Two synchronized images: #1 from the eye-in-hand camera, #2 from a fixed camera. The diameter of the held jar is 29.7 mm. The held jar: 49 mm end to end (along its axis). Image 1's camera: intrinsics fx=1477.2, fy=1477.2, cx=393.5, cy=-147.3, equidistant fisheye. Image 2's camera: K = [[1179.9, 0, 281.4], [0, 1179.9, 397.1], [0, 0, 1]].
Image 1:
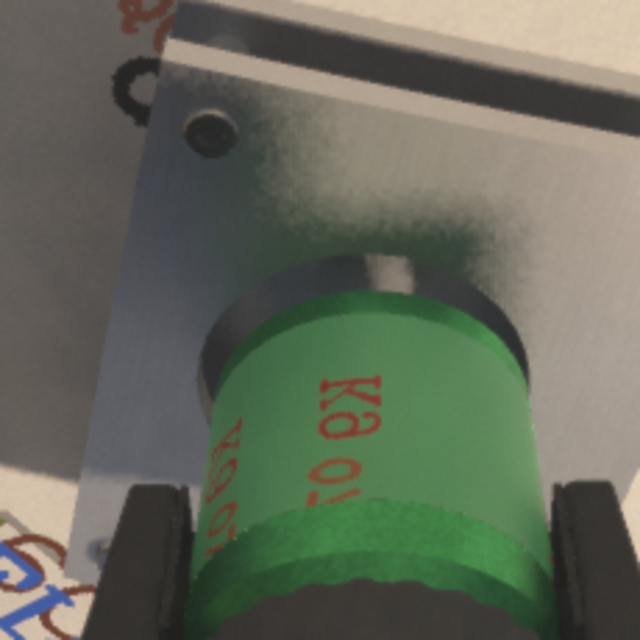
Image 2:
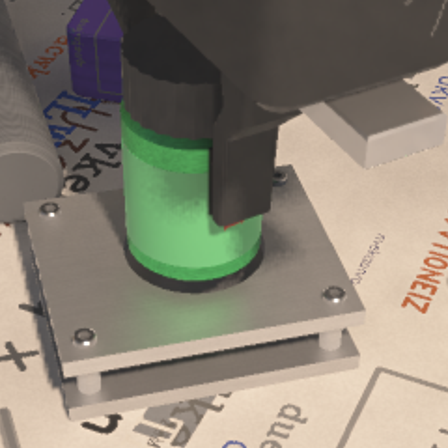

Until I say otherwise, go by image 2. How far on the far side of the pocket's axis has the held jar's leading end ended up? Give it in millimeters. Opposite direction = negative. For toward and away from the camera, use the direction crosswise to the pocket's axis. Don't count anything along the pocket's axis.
-0.9
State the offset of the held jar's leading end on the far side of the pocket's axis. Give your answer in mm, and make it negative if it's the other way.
-0.9
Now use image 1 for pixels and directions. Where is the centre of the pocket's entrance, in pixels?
(363, 389)
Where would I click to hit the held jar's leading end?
(371, 403)
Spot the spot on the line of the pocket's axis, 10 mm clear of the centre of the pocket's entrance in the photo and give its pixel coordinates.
(363, 458)
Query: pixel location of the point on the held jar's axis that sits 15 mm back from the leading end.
(372, 509)
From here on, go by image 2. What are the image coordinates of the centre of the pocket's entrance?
(194, 246)
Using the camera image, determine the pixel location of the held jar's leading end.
(194, 243)
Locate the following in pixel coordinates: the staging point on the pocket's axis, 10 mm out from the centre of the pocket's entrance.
(194, 211)
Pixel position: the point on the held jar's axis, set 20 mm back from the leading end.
(193, 169)
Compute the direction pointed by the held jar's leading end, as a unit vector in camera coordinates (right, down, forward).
[-0.05, 0.69, 0.72]
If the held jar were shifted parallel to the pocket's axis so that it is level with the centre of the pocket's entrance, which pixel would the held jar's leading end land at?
(194, 249)
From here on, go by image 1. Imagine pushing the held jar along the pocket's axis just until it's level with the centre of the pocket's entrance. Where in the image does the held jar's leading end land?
(371, 393)
